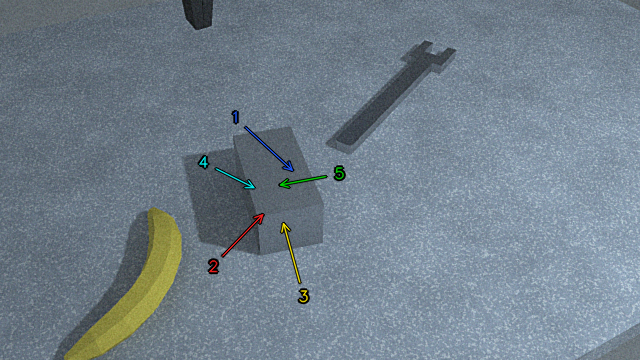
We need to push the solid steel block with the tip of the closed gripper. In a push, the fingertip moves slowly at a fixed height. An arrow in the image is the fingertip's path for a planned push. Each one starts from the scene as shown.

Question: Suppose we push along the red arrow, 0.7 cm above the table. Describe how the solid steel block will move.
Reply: It slides, and turns counterclockwise by about 20° (seen from above).

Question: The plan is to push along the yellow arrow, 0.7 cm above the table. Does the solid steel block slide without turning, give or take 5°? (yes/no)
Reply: yes
